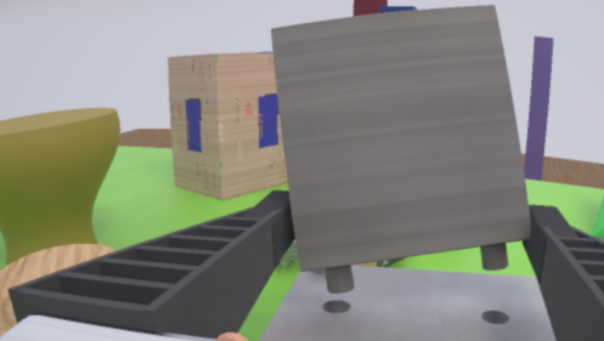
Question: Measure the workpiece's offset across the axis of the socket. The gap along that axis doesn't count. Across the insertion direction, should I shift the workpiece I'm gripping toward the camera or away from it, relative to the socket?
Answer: I should shift it toward the camera.
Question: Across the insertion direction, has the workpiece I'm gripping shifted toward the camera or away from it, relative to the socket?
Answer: It has shifted away from the camera.
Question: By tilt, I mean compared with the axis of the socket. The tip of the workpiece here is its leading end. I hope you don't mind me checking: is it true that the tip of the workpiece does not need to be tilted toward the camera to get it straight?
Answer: Yes
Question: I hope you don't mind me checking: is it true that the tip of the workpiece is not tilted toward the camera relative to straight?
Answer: No
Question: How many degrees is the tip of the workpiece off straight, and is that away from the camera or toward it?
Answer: 17.3°, toward the camera
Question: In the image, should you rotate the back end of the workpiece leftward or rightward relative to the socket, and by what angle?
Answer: Rightward, 10.9°
